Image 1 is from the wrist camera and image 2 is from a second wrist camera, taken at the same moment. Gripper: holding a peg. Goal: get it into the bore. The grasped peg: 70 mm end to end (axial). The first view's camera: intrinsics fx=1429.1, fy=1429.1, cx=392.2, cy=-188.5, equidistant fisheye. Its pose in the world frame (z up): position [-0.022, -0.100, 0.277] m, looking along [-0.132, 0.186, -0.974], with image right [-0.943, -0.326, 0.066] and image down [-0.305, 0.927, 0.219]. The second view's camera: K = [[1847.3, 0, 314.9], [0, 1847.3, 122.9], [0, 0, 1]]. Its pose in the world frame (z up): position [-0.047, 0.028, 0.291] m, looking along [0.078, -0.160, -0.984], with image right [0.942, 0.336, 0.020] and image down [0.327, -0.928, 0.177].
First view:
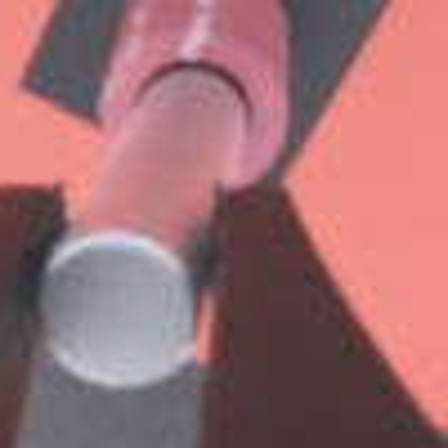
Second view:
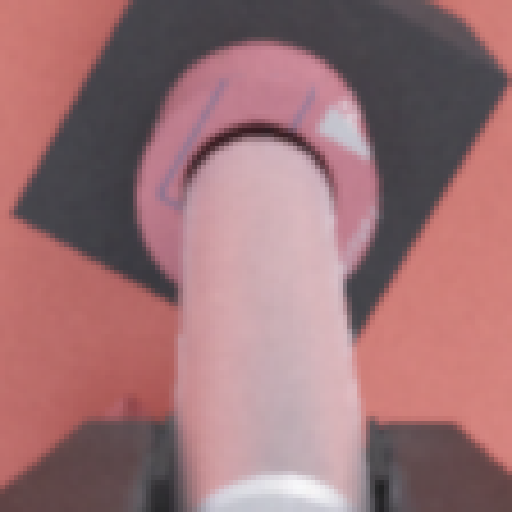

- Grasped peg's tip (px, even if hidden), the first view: (191, 123)
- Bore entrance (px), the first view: (193, 115)
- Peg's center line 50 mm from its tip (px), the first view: (144, 243)
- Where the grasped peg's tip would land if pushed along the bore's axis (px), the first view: (192, 115)
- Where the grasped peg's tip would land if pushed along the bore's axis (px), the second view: (258, 198)
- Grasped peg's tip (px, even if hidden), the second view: (258, 203)

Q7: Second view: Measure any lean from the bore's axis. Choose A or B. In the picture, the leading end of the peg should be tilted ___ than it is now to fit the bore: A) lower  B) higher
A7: A
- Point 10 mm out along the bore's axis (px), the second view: (256, 219)
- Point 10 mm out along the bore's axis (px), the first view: (188, 146)
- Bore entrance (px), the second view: (257, 198)

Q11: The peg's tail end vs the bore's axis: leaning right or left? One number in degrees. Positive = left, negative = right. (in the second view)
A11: -2

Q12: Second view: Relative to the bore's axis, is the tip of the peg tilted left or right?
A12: Left
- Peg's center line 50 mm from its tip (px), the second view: (268, 437)

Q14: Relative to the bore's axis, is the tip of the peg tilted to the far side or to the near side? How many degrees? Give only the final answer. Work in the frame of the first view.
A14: Far side, 10 degrees
